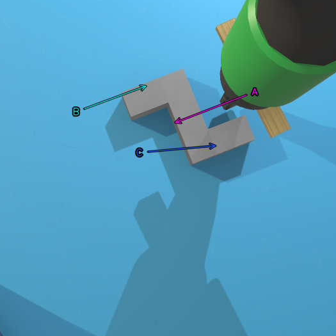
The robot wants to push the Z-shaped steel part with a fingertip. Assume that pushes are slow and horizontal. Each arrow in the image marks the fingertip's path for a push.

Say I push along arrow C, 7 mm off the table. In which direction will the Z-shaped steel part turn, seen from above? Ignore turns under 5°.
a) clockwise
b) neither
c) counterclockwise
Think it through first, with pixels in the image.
The push goes from (148, 151) to (215, 145).
In the image, it goes mostly right.
The center of mass is at (186, 117).
The push's line passes below the center of mass.
Pushing right, below the center of mass, turns it counterclockwise.
Answer: c
